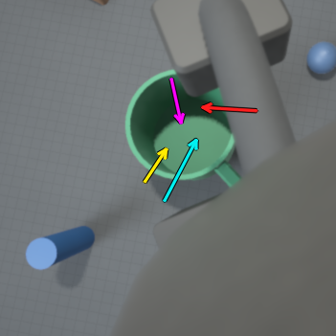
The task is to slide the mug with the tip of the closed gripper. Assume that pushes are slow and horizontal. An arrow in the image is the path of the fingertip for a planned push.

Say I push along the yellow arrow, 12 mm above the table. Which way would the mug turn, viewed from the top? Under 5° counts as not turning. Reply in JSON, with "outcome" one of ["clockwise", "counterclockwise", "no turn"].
{"outcome": "clockwise"}

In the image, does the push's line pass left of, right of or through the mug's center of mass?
Left of it

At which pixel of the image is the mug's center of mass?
[193, 137]
